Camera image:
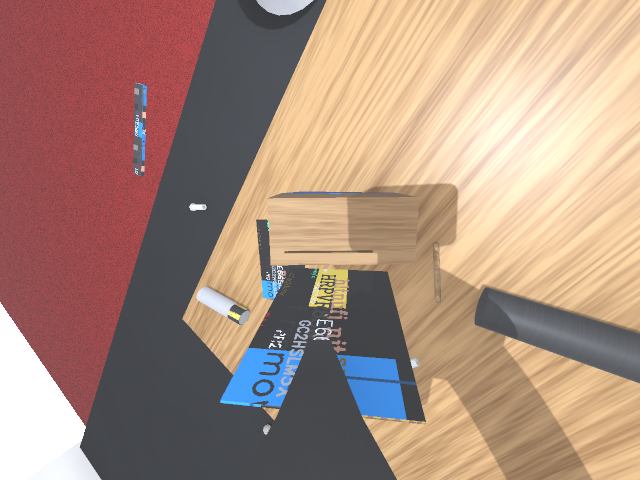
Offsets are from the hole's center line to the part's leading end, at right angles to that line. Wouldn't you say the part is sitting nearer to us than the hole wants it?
No

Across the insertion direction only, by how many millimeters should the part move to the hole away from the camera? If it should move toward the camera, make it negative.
-6.4 mm

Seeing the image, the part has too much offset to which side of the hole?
The right

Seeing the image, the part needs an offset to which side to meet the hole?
The left

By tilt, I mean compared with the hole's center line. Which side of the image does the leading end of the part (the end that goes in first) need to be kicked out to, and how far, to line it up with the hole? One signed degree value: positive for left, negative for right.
8.4°

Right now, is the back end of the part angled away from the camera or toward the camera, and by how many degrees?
Away from the camera, 5.1 degrees
